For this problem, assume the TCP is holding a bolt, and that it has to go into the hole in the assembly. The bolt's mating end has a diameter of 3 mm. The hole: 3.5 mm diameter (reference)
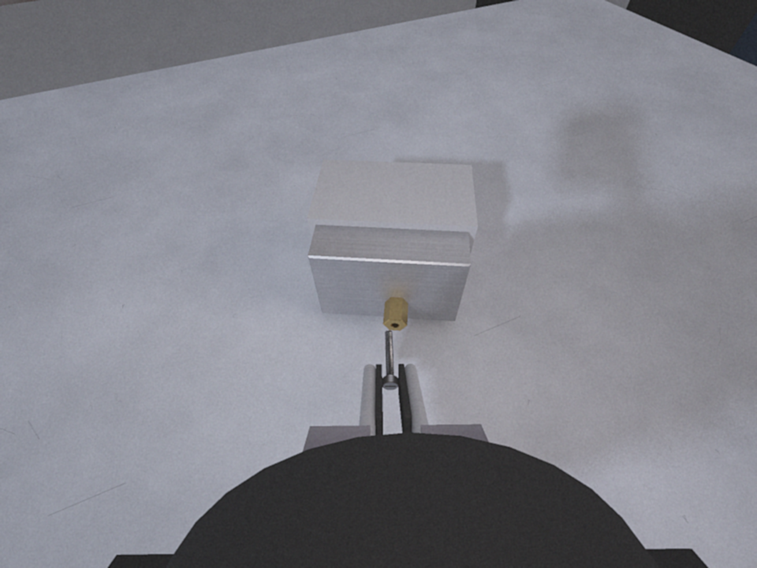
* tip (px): [388, 332]
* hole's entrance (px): [395, 325]
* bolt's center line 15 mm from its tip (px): [389, 365]
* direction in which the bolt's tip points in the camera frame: [-0.01, -0.70, 0.71]
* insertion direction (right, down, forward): [0.08, -0.80, 0.60]
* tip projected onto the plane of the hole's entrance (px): [389, 321]

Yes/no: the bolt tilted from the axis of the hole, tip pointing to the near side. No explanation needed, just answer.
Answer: no

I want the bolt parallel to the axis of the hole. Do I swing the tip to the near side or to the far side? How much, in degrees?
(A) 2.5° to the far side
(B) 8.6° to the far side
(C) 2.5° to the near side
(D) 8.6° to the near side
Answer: D

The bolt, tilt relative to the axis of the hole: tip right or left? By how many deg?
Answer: 5.0° left

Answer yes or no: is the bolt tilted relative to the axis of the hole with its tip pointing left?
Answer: yes

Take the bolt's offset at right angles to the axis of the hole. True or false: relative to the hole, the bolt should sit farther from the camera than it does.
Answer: True
